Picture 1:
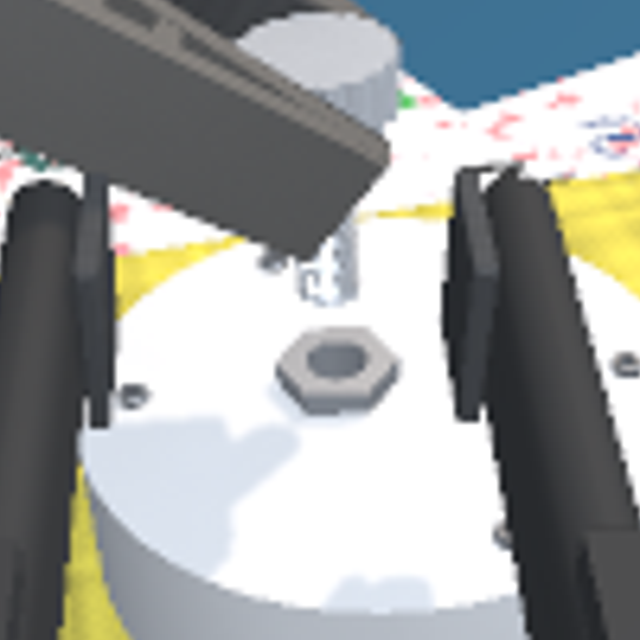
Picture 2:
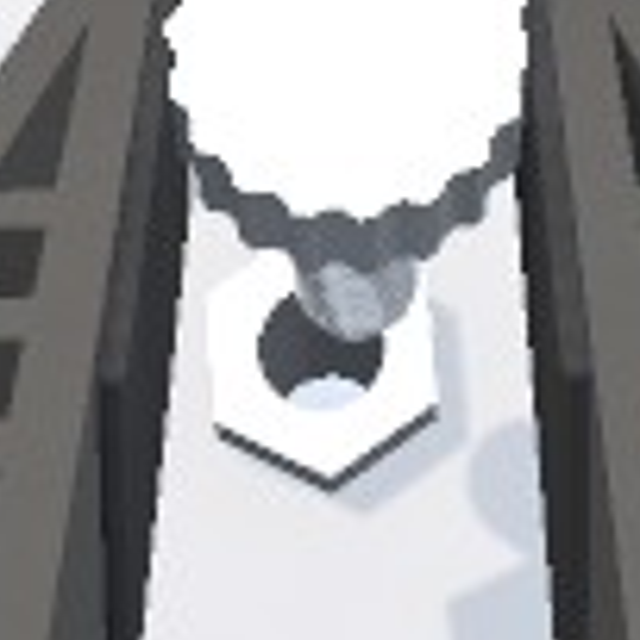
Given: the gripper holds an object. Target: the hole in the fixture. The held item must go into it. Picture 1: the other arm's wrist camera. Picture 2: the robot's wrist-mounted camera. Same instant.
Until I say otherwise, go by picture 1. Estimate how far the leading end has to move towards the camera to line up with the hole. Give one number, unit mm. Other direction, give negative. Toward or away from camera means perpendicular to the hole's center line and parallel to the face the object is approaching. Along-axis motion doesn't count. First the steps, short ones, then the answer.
Picture 1: leading end at (329, 291), hole at (337, 359)
Picture 2: leading end at (355, 276), hole at (321, 347)
Let g be the gap along the axis, d the offset away from picture 1's camera, and s the offset to the right in picture 1
s ≈ -0.4 mm
In picture 1 it looks 8.7 mm out along the axis: 0.79 g + 0.62 d = 8.7
In picture 2 it looks 2.6 mm across the axis (right is positive): -1.0 d - 0.01 s = 2.6
Solving: g = 13.1 mm, d = -2.6 mm
Answer: -2.6
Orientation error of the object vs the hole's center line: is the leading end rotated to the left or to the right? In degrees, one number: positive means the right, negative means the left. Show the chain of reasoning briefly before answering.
Leading end at (329, 291)
30 mm back along its center line: (315, 81)
If it were straight, that would be at (315, 79)
The difference has a component of 0.0 px to the right
At about 8.69 px/mm, that's 0.0 / 8.69 = 0.0 mm
Its rear end leans asin(0.0 / 30) = 0° that way
Answer: 0
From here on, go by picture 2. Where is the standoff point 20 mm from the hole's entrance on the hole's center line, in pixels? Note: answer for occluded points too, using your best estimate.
(309, 232)
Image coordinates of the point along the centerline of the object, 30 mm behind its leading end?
(349, 73)
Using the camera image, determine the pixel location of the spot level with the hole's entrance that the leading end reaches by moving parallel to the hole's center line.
(361, 348)
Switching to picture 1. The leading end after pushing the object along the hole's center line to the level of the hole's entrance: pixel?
(334, 372)
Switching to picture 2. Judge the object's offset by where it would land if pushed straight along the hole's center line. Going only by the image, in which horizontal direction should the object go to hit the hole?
Leftward
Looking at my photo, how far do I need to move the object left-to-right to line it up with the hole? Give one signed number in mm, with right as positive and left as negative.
-2.6 mm
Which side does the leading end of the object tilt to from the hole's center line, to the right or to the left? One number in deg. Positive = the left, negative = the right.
1
